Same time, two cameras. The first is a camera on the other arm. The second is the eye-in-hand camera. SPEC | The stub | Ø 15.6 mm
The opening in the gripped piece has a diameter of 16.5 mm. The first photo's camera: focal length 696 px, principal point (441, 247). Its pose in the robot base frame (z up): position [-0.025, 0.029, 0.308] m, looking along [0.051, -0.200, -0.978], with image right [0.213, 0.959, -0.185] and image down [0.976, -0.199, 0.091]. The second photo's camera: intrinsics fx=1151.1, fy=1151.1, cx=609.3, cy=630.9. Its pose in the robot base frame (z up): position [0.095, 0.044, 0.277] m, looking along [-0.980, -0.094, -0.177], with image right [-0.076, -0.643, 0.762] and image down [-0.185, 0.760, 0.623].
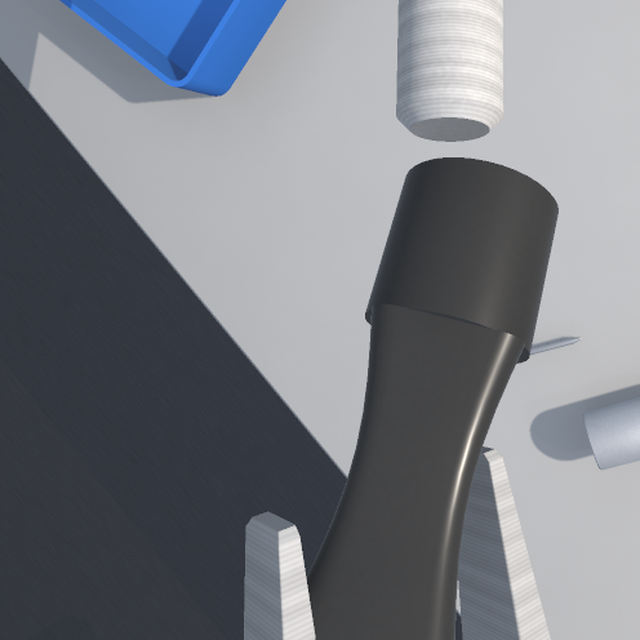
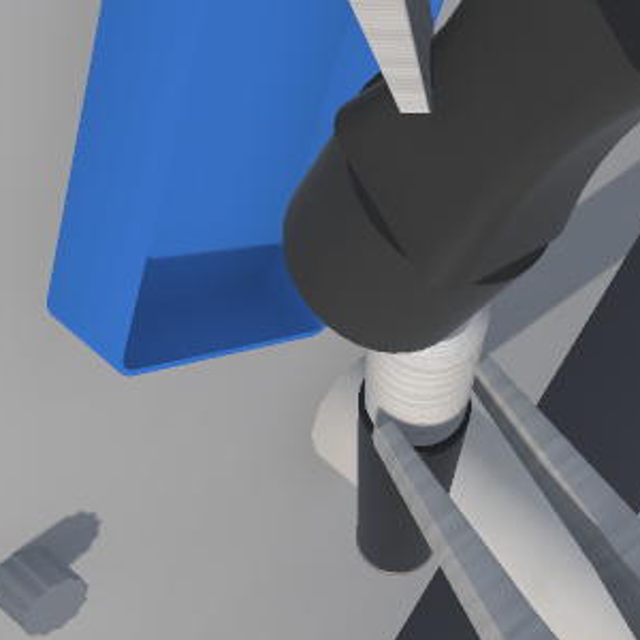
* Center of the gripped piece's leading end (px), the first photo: (481, 197)
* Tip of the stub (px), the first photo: (449, 130)
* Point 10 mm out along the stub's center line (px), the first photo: (449, 198)
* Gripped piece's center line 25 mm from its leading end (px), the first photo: (441, 359)
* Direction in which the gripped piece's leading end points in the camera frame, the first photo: [0.24, -0.90, 0.36]
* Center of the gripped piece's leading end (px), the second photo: (381, 257)
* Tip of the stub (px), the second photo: (430, 298)
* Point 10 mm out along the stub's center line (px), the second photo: (435, 260)
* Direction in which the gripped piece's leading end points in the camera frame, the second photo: [-0.52, 0.11, 0.85]
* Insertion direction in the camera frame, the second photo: [-0.21, 0.17, 0.96]
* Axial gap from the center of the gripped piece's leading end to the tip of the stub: 9.0 mm
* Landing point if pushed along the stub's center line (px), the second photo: (379, 292)
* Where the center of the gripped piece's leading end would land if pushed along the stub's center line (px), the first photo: (481, 138)
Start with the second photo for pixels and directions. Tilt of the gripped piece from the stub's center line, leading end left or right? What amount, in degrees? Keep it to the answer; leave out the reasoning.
19° left
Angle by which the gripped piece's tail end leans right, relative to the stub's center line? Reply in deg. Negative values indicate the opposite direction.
+19
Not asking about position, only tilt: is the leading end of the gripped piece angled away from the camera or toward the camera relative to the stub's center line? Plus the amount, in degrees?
1° away
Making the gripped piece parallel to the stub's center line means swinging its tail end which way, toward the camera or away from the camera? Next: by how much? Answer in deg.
1° away
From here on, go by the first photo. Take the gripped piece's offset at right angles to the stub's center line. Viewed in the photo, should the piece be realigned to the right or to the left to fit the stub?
Left
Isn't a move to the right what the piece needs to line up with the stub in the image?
No
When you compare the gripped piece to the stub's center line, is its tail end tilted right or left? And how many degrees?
13° left
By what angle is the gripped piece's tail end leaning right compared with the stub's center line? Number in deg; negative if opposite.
-13
